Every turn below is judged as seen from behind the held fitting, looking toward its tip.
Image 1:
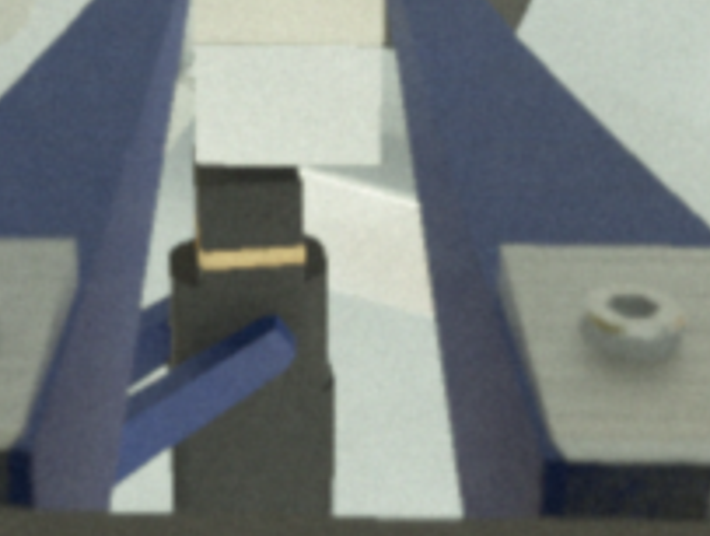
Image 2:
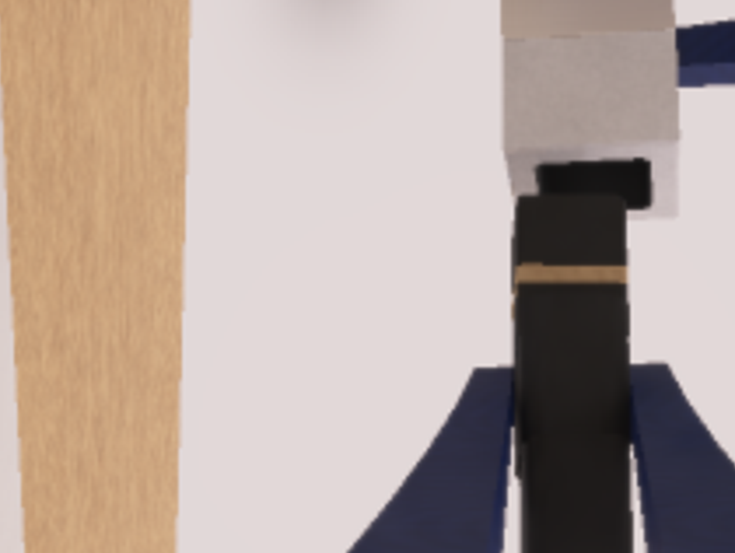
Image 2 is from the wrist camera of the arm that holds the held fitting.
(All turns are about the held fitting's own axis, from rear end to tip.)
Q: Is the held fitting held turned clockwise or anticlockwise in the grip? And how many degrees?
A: Clockwise, 5.0°
